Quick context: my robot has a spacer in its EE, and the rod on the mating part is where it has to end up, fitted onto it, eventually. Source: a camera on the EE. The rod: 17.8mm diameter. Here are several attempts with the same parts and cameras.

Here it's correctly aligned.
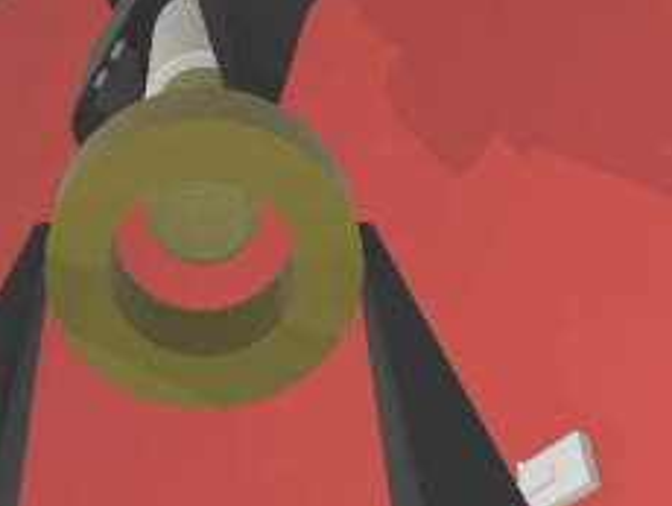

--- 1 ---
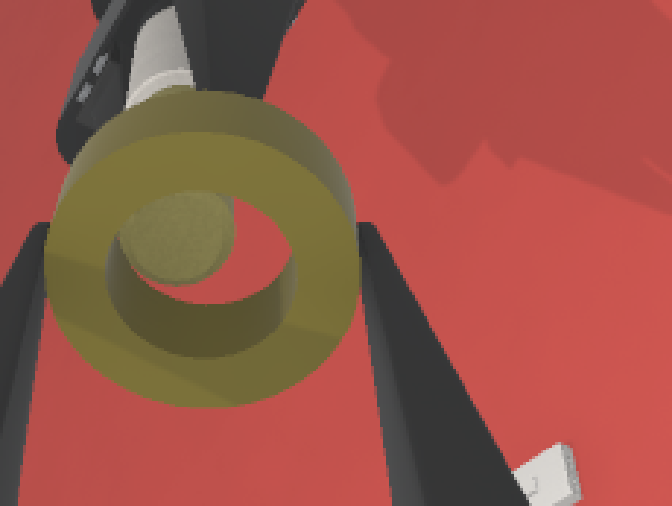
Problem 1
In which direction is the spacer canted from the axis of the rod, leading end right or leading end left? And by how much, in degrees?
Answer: Right, 3°
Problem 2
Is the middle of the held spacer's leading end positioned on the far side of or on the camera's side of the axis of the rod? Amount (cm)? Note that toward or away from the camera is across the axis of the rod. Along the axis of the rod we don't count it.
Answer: Camera's side, 0.38 cm
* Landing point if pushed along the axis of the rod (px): [206, 215]
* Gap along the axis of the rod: 0.47 cm

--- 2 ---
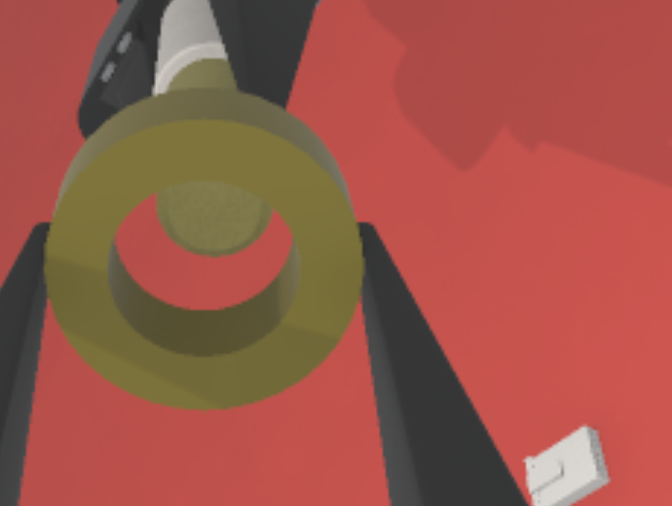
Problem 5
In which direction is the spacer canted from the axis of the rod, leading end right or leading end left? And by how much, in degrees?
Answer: 0°
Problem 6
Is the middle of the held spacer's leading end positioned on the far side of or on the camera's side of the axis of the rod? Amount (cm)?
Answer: Far side, 0.18 cm
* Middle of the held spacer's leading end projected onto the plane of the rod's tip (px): [203, 218]
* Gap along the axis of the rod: 0.42 cm

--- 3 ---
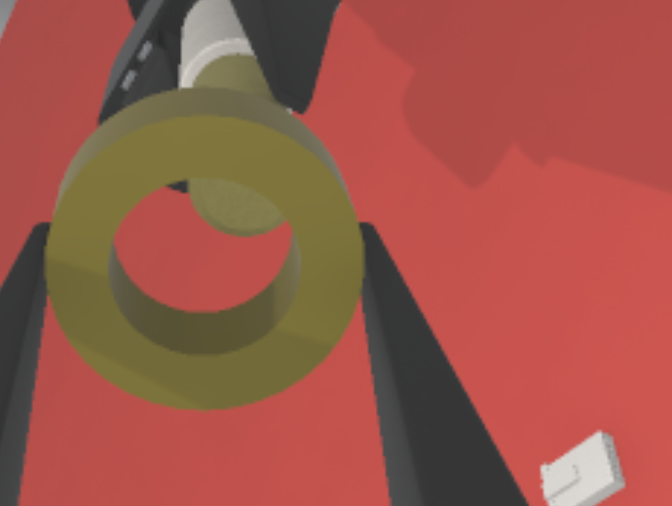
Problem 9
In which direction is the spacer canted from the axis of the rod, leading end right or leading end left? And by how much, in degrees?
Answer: Left, 1°
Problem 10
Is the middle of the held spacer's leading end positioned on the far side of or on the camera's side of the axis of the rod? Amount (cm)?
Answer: Far side, 0.30 cm
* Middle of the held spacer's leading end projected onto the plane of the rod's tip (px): [202, 207]
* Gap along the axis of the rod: 0.98 cm
